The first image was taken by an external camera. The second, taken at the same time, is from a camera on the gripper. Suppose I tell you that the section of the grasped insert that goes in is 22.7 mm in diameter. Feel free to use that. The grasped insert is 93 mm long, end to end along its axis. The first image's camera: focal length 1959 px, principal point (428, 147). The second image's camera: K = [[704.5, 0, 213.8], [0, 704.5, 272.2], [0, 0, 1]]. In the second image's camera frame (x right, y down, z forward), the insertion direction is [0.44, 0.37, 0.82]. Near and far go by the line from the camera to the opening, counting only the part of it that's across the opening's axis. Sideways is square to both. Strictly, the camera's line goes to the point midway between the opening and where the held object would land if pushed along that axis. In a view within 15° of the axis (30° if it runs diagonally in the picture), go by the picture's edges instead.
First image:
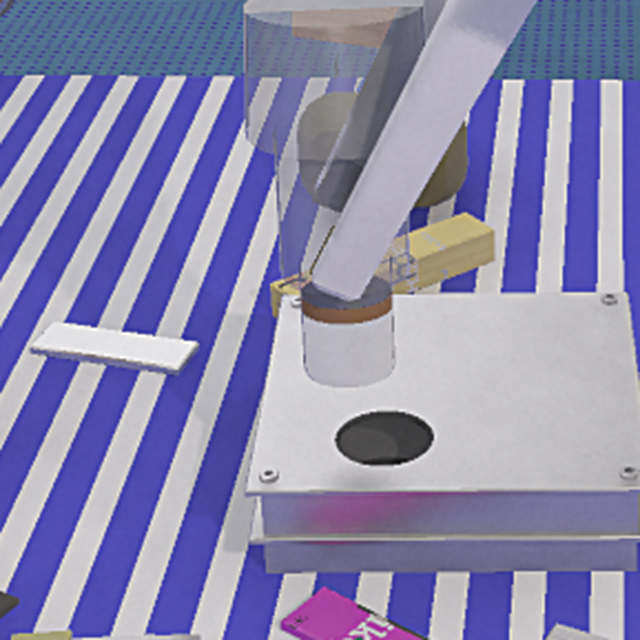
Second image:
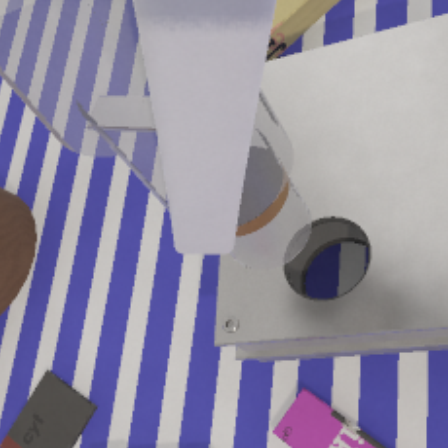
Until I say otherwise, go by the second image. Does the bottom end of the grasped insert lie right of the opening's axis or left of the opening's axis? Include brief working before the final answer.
Bottom at (270, 232), opening at (325, 257)
Gap along the axis ≈ 21.0 mm
Pushed straight in, it lands at (299, 263)
Its miss has a component of 24.1 px left
Scale that way ≈ 3.64 px/mm
Offset = 24.1 / 3.64 = 6.6 mm
Answer: left
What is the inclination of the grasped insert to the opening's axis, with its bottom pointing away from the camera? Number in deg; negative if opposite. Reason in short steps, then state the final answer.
If it were straight, the grasped insert would be seen about 34° from end-on
It's seen about 40° from end-on
Its top leans 40 - 34 = 6° farther from the camera, so its bottom points closer to the camera
Answer: -6
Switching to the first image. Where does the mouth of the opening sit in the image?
(384, 437)
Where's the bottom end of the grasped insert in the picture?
(349, 369)
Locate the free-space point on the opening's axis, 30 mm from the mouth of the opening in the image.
(379, 335)
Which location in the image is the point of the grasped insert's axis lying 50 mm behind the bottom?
(341, 179)
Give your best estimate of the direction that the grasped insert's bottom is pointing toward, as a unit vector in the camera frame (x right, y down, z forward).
[0.03, 0.95, 0.32]
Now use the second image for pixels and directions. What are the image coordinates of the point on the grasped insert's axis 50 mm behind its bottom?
(177, 103)
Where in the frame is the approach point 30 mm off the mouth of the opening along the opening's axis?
(286, 210)
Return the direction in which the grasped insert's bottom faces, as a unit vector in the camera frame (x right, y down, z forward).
[0.43, 0.47, 0.77]
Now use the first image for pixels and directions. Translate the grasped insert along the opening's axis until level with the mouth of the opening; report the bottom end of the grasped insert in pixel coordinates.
(353, 439)
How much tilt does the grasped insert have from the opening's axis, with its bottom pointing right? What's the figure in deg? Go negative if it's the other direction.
0
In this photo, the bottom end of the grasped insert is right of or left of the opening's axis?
left
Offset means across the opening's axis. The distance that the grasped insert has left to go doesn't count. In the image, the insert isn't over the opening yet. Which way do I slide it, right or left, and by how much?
Right, 7.8 mm
